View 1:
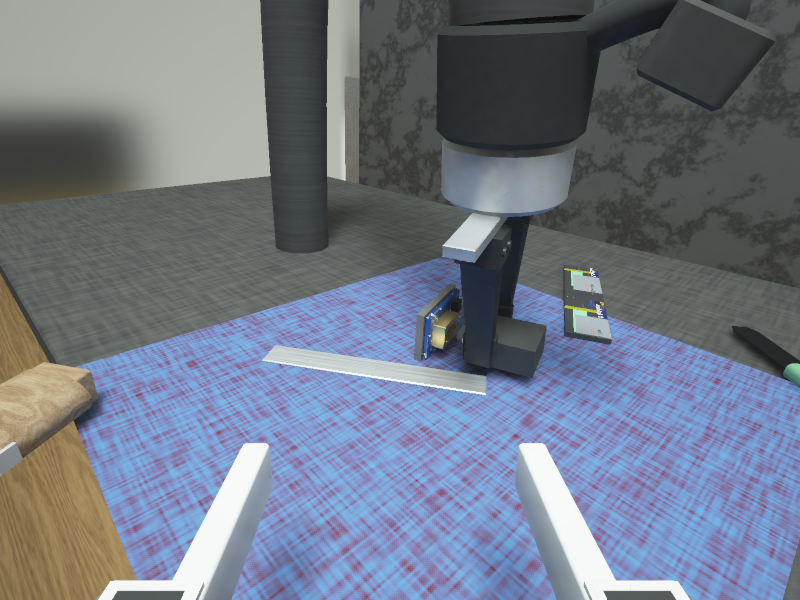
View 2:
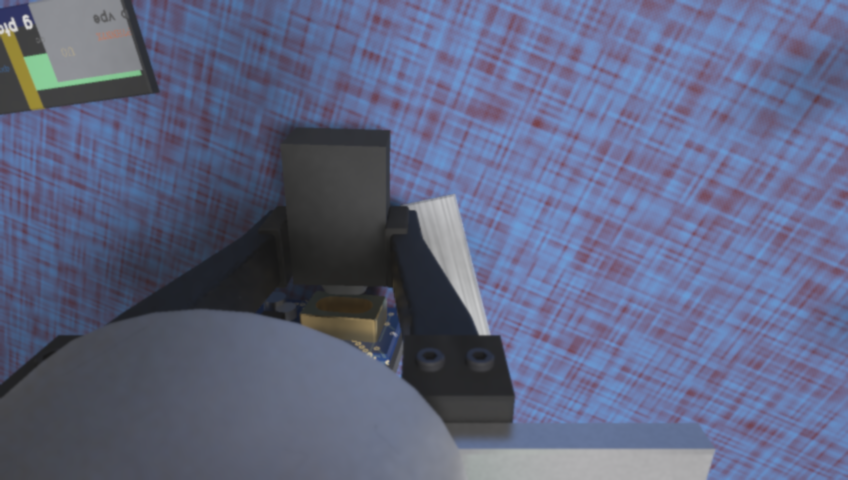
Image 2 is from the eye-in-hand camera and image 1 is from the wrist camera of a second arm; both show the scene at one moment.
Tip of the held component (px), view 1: (460, 332)
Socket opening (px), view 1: (451, 330)
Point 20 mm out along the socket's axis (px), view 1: (480, 338)
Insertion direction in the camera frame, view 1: [-0.89, -0.22, 0.40]
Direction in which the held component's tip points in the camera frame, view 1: [-0.88, -0.20, 0.44]
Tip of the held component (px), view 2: (345, 289)
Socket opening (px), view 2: (344, 304)
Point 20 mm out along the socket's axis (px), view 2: (340, 250)
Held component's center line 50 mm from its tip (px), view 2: (338, 140)
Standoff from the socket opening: 6.5 mm
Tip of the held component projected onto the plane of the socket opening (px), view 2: (346, 306)
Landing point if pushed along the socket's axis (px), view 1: (451, 329)
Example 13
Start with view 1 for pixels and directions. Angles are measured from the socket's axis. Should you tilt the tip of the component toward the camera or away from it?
toward
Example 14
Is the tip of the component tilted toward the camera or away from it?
away
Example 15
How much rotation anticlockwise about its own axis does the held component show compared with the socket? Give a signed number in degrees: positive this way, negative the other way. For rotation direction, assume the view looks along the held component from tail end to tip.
8.8
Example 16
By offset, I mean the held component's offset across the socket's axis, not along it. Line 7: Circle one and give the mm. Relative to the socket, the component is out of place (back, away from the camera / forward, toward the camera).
Forward, toward the camera, 1.6 mm
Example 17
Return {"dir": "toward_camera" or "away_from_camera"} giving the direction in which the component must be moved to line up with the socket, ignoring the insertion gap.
{"dir": "away_from_camera"}
